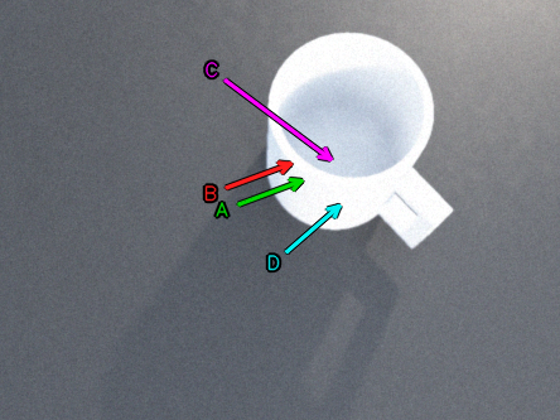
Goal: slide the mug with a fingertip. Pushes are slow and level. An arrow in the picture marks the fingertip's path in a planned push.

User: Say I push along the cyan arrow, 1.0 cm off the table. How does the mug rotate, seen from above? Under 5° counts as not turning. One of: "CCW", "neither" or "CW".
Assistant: CCW
